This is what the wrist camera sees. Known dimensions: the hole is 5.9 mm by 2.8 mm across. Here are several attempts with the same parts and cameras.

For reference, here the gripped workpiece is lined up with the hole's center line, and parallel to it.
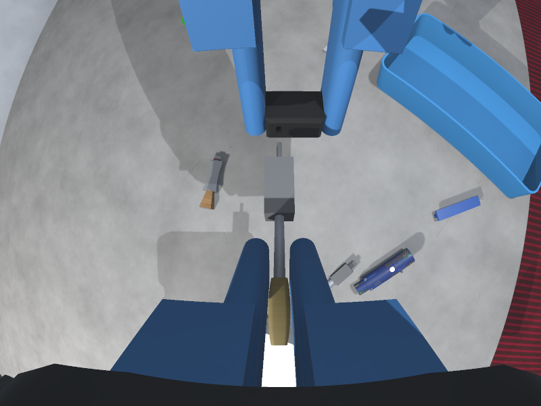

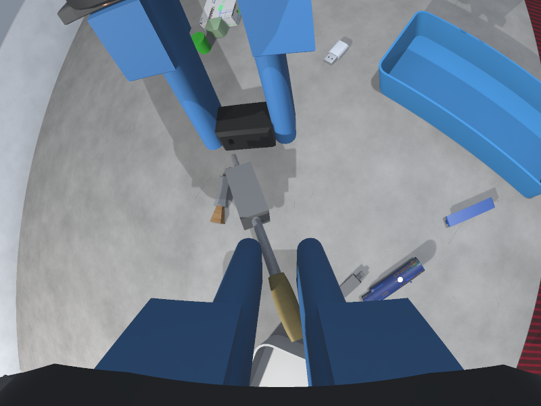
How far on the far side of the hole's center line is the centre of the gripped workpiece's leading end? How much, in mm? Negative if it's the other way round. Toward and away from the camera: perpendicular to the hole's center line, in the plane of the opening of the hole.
-0.8

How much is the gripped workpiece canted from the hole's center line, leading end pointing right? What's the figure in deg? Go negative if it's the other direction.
-19.2

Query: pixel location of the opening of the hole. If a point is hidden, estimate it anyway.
(231, 142)

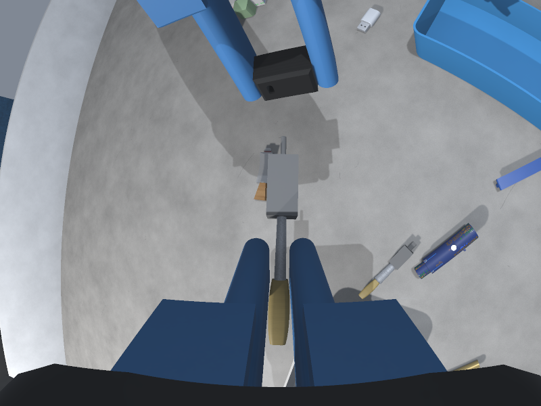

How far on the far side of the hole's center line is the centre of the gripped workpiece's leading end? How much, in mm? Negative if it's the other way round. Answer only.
+2.9

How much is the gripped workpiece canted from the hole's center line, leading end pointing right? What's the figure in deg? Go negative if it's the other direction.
+1.4

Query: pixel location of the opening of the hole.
(270, 89)

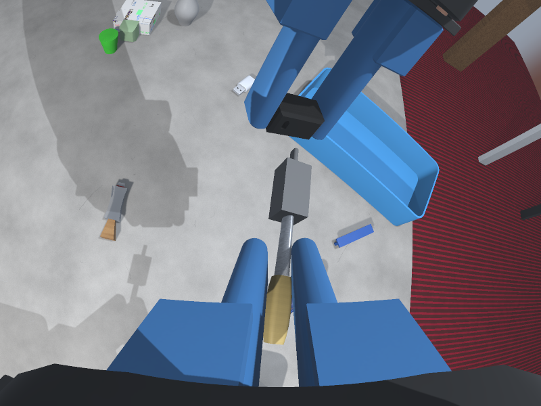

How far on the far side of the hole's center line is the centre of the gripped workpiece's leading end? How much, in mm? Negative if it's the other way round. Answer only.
-0.8

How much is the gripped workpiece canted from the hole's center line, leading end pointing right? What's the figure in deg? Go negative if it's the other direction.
+17.6

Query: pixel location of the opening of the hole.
(285, 125)
